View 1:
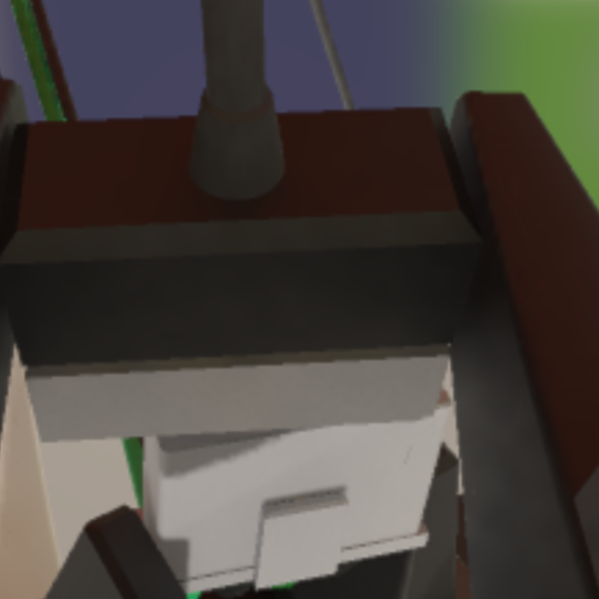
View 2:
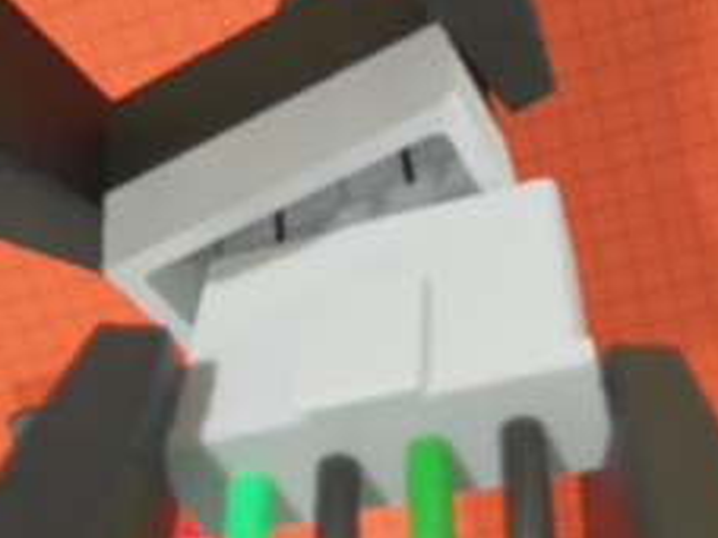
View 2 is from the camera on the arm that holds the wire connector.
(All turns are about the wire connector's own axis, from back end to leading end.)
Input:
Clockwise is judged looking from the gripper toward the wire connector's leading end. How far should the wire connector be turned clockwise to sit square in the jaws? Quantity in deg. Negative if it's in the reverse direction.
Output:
19.0
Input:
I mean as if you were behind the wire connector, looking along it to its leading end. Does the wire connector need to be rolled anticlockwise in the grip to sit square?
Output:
No
